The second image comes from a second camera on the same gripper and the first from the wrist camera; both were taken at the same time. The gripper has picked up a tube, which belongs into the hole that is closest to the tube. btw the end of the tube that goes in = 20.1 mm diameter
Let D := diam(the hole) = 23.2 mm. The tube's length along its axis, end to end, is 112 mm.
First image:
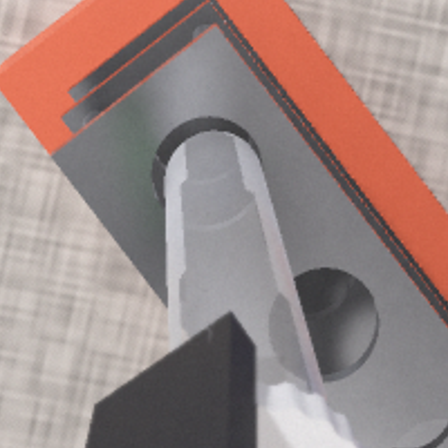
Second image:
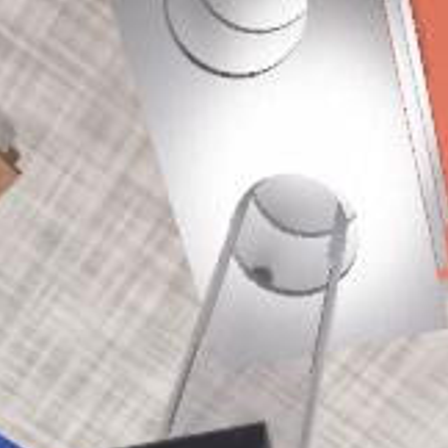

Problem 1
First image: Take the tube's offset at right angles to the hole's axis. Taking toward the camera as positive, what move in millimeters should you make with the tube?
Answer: 1 mm
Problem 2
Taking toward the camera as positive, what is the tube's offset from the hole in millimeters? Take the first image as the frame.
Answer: -1 mm
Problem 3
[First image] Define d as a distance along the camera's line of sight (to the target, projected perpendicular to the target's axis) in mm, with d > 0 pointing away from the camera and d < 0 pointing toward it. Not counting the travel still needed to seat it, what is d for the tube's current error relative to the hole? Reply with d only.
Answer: 1
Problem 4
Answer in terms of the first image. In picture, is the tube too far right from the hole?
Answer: Yes
